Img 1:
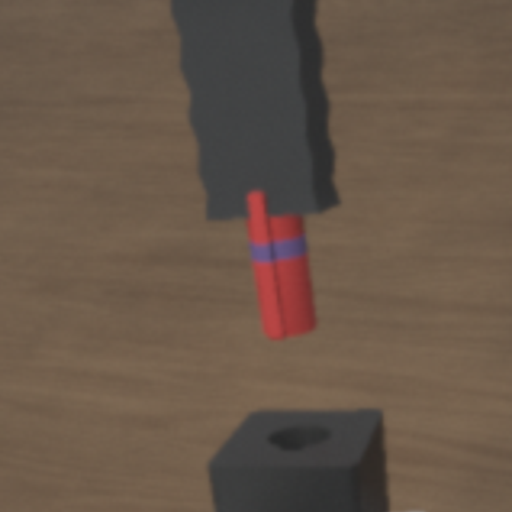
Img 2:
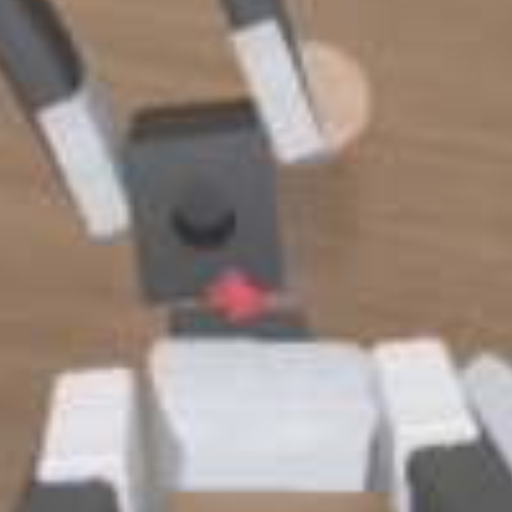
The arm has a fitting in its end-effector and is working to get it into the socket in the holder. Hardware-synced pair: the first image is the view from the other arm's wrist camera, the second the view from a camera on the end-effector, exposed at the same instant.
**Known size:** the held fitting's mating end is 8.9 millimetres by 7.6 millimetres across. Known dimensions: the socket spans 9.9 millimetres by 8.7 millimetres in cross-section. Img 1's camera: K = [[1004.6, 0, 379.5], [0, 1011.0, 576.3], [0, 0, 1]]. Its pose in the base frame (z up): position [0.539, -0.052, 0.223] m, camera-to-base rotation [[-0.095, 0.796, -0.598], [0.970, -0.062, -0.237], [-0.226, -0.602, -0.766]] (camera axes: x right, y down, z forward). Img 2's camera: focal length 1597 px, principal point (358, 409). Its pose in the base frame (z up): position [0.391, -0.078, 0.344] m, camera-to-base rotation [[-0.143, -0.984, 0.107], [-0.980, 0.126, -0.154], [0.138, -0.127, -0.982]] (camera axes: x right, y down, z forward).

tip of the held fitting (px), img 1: (290, 330)
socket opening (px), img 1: (299, 436)
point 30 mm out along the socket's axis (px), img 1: (273, 203)
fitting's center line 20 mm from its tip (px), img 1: (269, 177)
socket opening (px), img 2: (204, 219)
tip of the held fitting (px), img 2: (230, 309)
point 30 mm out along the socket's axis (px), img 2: (203, 270)
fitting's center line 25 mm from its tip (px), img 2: (240, 363)
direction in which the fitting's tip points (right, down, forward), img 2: [-0.12, -0.31, 0.94]
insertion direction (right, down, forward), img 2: [-0.09, -0.31, 0.95]
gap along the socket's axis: 12.0 mm
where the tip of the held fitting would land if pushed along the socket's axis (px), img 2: (229, 286)
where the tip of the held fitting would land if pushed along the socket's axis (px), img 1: (299, 413)
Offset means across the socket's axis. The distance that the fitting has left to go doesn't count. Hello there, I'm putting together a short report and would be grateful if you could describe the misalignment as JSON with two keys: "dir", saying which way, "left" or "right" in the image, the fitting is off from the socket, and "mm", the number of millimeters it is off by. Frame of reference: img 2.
{"dir": "right", "mm": 3.2}
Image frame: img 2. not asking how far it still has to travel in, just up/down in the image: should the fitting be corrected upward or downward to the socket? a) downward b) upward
b
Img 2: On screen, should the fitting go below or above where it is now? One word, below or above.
above
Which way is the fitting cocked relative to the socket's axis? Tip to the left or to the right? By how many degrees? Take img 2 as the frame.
2° left
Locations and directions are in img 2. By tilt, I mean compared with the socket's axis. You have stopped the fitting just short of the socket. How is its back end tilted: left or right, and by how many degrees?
Right, 2°
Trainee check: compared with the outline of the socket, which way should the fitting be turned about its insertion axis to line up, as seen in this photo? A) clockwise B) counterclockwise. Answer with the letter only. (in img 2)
B
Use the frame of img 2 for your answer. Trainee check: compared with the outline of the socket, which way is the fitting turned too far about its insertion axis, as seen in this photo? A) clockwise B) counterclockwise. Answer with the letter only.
A
